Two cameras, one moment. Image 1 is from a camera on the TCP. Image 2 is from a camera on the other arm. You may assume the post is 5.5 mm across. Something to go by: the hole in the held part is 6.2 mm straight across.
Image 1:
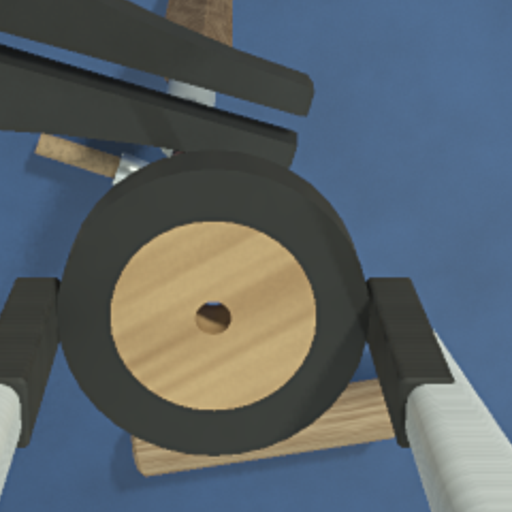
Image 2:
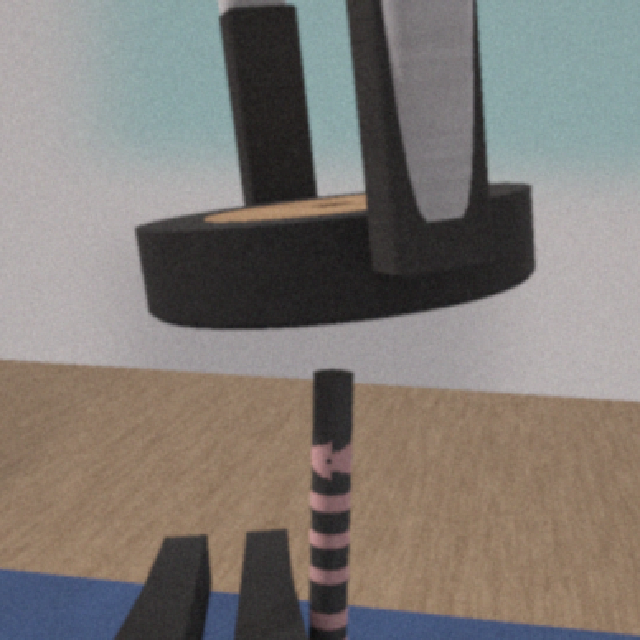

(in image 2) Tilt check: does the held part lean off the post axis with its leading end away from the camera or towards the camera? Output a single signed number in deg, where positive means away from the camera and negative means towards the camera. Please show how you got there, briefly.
If it were straight, the held part would be seen about 83° from end-on
It's seen about 81° from end-on
Its back end leans 83 - 81 = 2° towards the camera, so its leading end points away from the camera
Final answer: 2

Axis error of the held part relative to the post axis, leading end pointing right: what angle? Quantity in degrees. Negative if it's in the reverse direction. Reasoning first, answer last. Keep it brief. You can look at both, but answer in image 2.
Leading end at (342, 289)
10 mm back along its center line: (334, 216)
If it were straight, that would be at (344, 216)
The difference has a component of 9.7 px left
At about 7.32 px/mm, that's 9.7 / 7.32 = 1.3 mm
Its back end leans asin(1.3 / 10) = 7° that way, so its leading end points right
Final answer: 7

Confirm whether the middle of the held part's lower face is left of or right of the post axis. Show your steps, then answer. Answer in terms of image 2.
Leading end at (342, 289), post at (333, 373)
Gap along the axis ≈ 10.2 mm
Pushed straight on, it lands at (340, 360)
Its miss has a component of 6.5 px right
Scale that way ≈ 7.27 px/mm
Offset = 6.5 / 7.27 = 0.9 mm
Final answer: Right

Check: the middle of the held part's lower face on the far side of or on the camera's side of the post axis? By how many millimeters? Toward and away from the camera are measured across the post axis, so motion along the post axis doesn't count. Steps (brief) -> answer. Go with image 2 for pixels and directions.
Image 2: leading end at (342, 289), post at (333, 373)
Image 1: leading end at (213, 289), post at (174, 243)
Let g be the gap along the axis, d the offset away from image 2's camera, and s the offset to the right in image 2
s ≈ 0.9 mm
In image 2 it looks 11.8 mm out along the axis: 0.97 g + 0.22 d = 11.8
In image 1 it looks 8.0 mm across the axis (right is positive): 0.98 d - 0.21 s = 8.0
Solving: g = 10.3 mm, d = 8.4 mm
Final answer: 8.4 mm to the far side

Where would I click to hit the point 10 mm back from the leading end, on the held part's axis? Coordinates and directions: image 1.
(213, 313)

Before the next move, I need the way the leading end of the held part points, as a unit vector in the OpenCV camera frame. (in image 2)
[0.10, 0.96, 0.26]

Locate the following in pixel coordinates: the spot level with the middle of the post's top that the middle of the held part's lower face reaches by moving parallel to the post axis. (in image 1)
(214, 260)

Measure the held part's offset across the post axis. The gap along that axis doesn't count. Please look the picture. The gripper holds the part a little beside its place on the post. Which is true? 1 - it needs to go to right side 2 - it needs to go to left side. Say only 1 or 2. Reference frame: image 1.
2

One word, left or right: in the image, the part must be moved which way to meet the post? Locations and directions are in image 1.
left
